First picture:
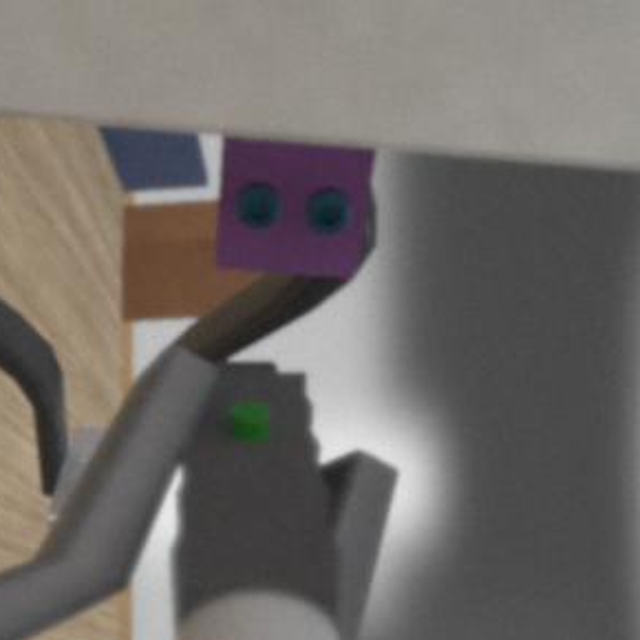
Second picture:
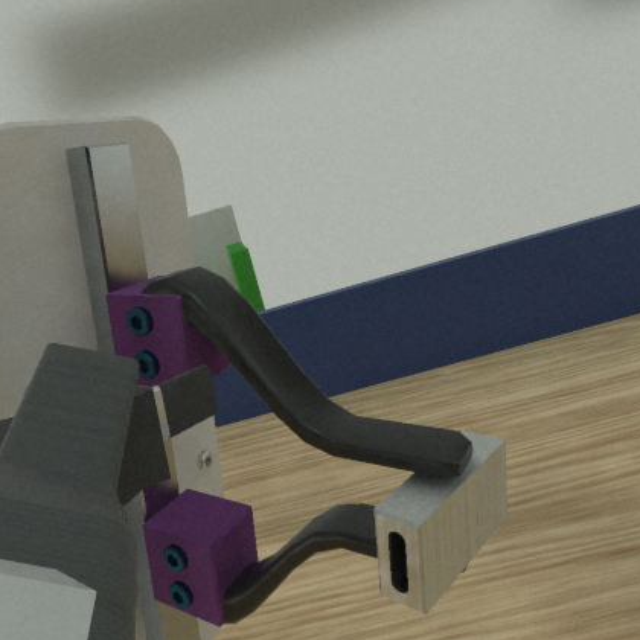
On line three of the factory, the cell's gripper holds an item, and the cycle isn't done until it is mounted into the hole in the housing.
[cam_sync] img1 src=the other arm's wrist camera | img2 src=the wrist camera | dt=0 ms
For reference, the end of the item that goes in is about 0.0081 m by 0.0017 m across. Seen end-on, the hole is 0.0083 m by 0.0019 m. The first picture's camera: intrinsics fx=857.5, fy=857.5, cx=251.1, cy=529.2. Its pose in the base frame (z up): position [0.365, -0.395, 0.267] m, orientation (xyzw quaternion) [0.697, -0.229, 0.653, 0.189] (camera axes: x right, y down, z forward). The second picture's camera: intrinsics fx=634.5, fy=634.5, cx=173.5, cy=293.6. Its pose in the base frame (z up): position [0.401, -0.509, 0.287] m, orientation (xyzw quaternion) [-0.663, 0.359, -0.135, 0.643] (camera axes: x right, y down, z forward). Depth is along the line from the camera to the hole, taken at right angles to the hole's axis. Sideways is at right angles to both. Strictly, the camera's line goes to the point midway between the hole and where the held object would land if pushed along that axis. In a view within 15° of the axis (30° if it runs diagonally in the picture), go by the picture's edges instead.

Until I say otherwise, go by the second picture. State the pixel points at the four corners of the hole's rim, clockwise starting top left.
(389, 531), (403, 536), (407, 593), (393, 587)

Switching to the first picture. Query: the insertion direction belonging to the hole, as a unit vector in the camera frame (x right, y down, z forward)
[-0.02, -0.56, 0.83]

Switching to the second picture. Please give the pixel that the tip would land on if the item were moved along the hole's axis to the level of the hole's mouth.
(219, 384)

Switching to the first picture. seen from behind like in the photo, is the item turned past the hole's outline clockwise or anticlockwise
anticlockwise

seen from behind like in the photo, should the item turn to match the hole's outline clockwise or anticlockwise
clockwise

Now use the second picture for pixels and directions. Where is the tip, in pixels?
(210, 389)

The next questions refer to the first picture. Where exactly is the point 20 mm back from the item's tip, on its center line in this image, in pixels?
(247, 445)

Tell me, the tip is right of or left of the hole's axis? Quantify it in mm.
16.9 mm right

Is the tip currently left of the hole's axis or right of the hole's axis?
right

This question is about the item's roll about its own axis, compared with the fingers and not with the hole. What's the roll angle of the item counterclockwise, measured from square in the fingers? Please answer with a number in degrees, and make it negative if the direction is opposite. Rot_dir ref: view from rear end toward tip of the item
32

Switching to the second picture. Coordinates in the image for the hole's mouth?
(398, 562)

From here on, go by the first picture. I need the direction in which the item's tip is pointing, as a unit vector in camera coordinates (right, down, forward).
[-0.02, -0.56, 0.83]

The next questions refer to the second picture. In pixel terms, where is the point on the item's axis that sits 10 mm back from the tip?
(162, 412)

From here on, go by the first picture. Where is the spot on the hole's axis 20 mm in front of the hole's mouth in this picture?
(72, 631)

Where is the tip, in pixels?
(244, 367)

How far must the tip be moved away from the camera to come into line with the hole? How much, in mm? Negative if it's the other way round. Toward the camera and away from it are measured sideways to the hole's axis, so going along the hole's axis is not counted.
30.0

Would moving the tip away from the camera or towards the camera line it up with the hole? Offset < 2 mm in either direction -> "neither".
away

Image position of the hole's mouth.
(93, 538)

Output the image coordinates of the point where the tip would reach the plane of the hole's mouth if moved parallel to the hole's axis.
(244, 360)

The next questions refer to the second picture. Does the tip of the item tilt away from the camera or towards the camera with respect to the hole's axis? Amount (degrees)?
0°

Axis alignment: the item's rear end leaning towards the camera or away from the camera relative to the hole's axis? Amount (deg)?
0°
